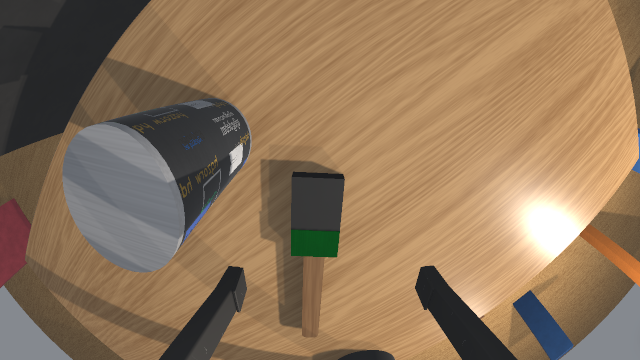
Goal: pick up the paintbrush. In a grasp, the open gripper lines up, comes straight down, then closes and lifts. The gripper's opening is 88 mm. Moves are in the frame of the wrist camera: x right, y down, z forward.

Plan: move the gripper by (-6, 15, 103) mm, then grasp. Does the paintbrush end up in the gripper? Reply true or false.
true
